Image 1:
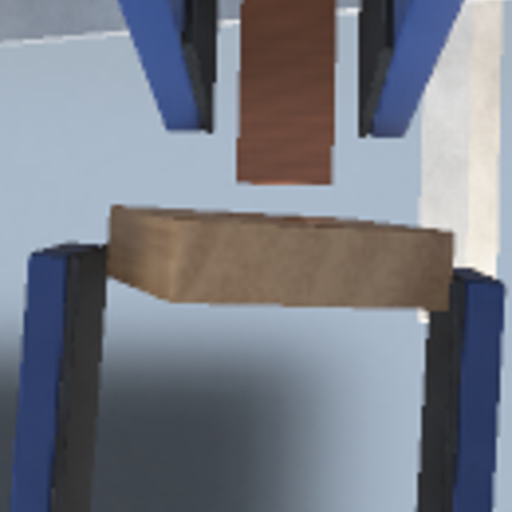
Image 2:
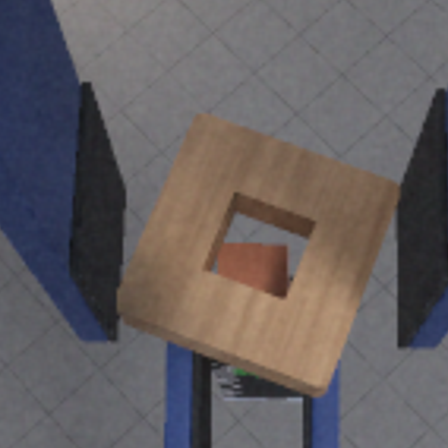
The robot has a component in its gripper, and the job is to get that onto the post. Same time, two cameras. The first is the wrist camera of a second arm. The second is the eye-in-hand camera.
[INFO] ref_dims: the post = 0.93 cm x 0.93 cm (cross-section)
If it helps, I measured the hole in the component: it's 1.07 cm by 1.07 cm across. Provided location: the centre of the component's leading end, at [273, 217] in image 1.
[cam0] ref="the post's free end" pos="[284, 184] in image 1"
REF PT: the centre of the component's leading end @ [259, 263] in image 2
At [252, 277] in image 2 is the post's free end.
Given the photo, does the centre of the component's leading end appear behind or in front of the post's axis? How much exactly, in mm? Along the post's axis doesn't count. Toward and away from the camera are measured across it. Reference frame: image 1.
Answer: behind, 0.9 mm
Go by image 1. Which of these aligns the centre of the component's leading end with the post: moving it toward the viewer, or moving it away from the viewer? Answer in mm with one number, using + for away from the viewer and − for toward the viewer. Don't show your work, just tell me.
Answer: -0.9
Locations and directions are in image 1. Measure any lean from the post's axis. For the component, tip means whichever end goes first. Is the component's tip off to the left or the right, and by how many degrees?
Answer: The right, 2°
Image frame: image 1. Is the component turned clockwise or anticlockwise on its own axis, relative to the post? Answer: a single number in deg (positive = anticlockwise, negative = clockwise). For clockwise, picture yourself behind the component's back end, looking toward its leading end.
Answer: -20
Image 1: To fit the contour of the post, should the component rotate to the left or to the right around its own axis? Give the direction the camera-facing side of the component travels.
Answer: left
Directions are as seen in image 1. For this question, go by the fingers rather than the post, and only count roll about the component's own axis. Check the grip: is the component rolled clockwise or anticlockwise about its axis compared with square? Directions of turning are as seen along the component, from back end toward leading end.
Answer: clockwise
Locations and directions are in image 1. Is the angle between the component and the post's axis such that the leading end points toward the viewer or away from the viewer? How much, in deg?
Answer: toward, 1°
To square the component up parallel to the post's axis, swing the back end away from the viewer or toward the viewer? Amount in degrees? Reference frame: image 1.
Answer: toward, 1°
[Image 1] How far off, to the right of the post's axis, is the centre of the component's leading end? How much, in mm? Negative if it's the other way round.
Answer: -1.0
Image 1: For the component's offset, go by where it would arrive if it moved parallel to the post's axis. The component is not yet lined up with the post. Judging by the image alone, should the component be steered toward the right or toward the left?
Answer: Toward the right
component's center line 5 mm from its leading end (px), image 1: [269, 267]
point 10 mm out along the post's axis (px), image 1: [281, 285]
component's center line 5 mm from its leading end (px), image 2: [259, 251]
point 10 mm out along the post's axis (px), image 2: [248, 255]
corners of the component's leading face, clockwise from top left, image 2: [200, 134], [396, 205], [322, 401], [117, 322]
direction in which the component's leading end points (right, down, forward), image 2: [0.00, 0.25, 0.97]
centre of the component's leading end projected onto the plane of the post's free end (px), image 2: [260, 270]
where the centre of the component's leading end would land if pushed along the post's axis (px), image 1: [274, 184]
